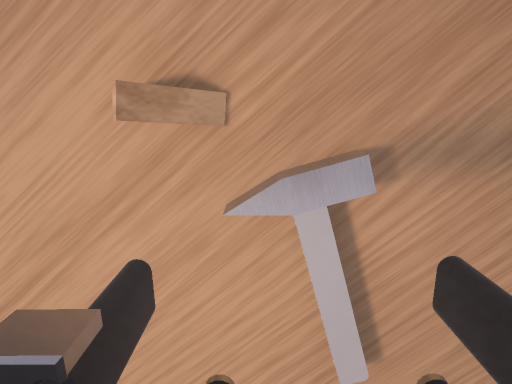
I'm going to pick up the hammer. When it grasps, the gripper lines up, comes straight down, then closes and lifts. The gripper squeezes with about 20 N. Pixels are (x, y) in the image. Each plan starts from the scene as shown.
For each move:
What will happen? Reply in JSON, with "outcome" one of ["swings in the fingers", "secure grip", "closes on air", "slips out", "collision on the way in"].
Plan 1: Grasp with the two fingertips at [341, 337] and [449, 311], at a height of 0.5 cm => {"outcome": "collision on the way in"}
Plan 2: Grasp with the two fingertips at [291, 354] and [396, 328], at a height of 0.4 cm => {"outcome": "swings in the fingers"}
